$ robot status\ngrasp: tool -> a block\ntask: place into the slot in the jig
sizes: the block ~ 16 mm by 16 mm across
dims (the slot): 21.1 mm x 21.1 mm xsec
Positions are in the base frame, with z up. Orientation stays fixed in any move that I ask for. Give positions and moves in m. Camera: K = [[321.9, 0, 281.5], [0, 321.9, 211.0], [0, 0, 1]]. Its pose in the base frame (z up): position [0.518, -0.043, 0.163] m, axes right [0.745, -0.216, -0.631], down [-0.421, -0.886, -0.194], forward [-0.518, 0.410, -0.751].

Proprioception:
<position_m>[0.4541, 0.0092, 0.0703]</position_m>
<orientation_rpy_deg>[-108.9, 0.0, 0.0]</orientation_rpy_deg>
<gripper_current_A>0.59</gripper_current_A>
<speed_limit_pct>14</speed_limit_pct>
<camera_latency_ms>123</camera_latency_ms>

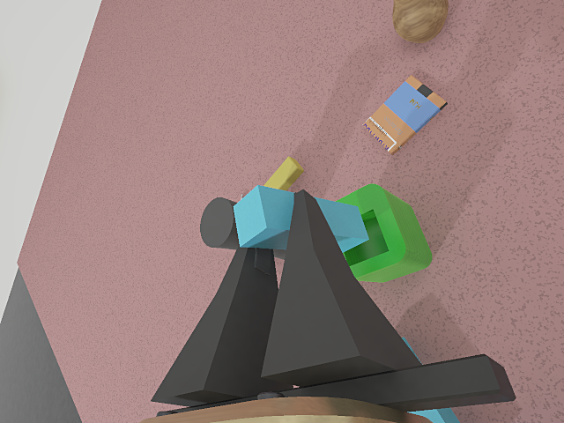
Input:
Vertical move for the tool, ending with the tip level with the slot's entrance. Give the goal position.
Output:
[0.4541, 0.0092, 0.0602]
